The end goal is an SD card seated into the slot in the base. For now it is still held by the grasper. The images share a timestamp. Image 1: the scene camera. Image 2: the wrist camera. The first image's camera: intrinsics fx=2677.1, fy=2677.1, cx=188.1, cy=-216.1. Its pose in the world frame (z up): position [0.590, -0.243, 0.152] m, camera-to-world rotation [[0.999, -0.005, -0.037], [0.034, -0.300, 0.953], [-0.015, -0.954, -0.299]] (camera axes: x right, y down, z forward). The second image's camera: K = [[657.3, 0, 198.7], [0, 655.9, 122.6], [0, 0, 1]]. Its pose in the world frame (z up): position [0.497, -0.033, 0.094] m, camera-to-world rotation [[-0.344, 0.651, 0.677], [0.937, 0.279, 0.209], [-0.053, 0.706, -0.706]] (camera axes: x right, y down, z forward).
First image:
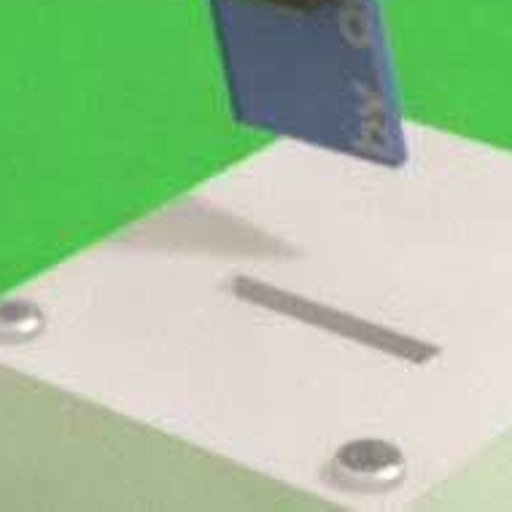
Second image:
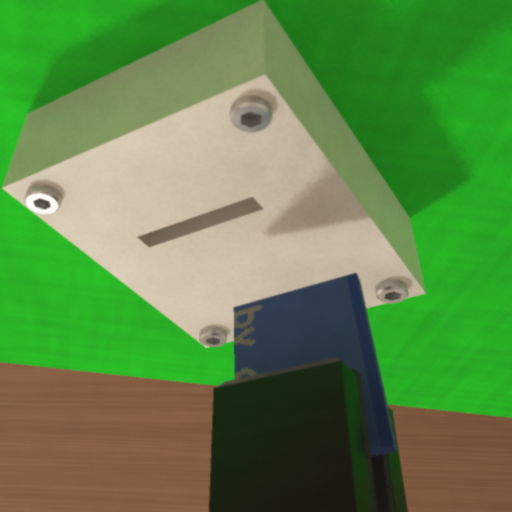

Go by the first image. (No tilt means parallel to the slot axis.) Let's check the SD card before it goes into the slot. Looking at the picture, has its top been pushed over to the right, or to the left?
Left
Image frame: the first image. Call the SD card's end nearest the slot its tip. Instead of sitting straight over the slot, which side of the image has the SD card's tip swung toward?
Right
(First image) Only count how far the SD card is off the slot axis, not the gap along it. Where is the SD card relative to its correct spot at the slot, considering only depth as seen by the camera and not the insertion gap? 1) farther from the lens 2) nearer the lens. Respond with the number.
1
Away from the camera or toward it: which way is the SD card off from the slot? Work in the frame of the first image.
away
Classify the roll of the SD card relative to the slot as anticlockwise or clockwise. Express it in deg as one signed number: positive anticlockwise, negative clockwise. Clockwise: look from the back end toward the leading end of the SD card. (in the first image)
-7
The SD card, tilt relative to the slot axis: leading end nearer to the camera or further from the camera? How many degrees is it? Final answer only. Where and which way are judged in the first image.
further, 3°
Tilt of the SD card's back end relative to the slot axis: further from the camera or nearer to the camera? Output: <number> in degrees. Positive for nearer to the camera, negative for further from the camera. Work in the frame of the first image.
3
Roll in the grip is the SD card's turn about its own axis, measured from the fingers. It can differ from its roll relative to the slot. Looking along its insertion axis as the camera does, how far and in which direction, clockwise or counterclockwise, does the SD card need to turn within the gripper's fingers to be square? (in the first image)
It needs to turn 8° counterclockwise in the fingers.
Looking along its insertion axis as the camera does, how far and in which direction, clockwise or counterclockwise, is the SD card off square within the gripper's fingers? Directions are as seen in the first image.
It's 8° clockwise off square in the fingers.
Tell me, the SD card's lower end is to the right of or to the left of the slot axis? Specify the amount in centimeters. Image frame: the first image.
left, 0.1 cm
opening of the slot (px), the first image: [325, 317]
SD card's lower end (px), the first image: [319, 142]
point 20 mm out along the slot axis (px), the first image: [325, 135]
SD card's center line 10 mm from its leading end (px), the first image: [302, 58]
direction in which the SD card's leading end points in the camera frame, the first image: [0.19, 0.92, 0.33]
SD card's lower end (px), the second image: [295, 293]
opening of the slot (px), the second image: [198, 223]
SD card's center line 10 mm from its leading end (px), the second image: [300, 338]
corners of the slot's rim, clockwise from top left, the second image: [136, 236], [252, 196], [263, 209], [149, 247]
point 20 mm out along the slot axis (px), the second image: [191, 319]
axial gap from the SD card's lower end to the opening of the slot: 1.0 cm
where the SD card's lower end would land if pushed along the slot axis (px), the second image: [292, 247]
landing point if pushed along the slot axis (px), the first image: [319, 228]
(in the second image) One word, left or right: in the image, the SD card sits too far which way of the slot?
right
